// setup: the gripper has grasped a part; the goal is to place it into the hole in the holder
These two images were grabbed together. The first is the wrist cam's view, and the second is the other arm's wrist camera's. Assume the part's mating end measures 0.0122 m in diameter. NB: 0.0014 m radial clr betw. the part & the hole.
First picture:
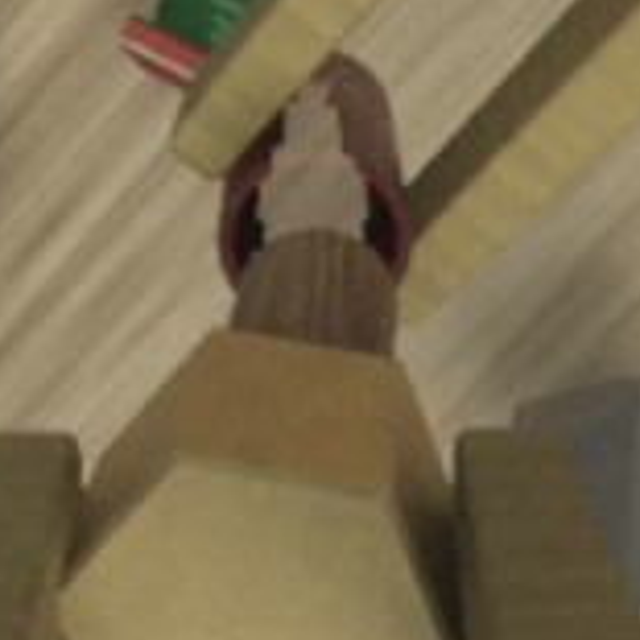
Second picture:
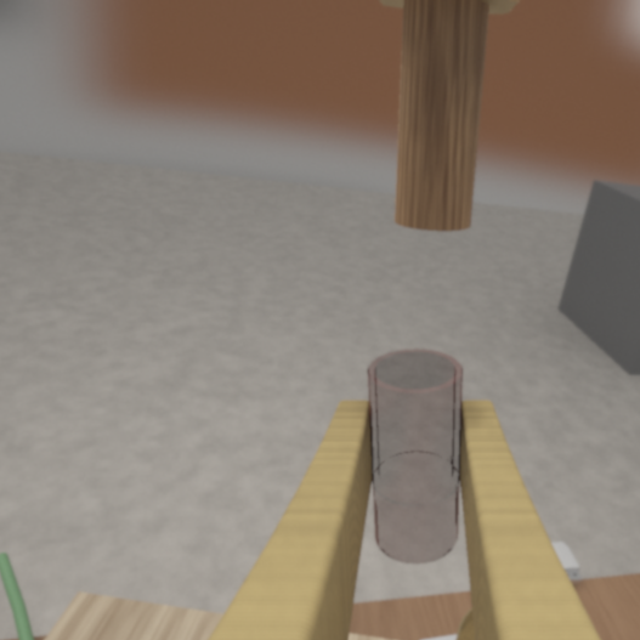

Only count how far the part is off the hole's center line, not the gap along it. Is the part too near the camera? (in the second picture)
Yes
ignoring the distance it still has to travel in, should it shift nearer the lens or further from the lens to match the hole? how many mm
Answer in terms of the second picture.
further from the lens, 3.6 mm
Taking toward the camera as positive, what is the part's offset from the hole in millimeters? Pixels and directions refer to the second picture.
3.6 mm
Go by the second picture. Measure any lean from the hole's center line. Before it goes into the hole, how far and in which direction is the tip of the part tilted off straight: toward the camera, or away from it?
3° toward the camera
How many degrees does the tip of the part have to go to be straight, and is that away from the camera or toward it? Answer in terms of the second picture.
3°, away from the camera
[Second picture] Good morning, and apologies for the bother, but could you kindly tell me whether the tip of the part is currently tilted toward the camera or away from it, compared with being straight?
Toward
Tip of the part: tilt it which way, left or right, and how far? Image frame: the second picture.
3° to the right
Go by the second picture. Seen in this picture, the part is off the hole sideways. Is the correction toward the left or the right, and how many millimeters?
Toward the left, 3.1 mm
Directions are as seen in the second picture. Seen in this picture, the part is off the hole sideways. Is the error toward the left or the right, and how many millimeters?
Toward the right, 3.1 mm
